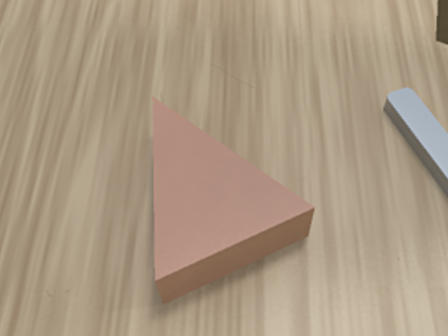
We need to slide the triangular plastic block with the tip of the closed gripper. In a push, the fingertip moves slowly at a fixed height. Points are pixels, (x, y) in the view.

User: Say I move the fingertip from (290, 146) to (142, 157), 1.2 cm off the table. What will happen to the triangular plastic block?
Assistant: It slides, and turns counterclockwise by about 35° (seen from above).
